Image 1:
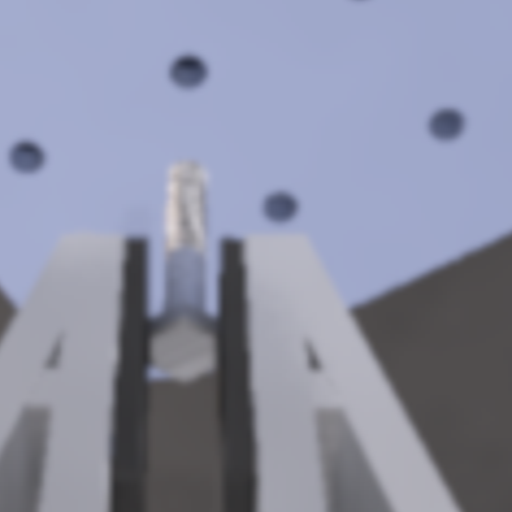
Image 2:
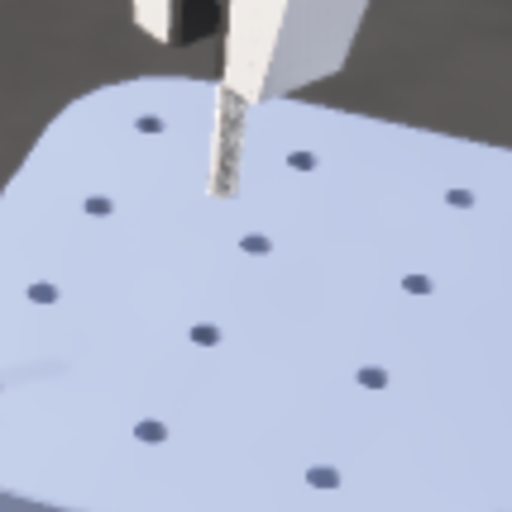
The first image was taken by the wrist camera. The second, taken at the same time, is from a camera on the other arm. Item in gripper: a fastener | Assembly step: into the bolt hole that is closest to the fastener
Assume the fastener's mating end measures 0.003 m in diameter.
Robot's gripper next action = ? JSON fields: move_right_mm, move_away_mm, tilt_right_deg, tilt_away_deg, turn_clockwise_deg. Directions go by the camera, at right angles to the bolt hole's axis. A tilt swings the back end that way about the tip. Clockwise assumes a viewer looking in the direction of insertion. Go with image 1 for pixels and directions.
{"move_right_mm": 0.0, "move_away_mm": -0.1, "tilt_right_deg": 0, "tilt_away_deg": 0, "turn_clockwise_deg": 0}
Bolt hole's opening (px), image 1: (188, 72)
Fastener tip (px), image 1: (187, 174)
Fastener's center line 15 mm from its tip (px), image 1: (185, 287)
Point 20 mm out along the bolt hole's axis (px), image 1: (187, 193)
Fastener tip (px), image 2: (222, 191)
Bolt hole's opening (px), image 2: (206, 334)
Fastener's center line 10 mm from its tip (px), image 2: (232, 100)
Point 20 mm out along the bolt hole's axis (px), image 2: (226, 165)
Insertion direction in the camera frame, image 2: [-0.01, 0.66, 0.75]
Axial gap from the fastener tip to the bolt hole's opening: 17 mm
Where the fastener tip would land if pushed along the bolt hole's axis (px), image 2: (205, 335)
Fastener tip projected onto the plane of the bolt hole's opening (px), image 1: (188, 73)
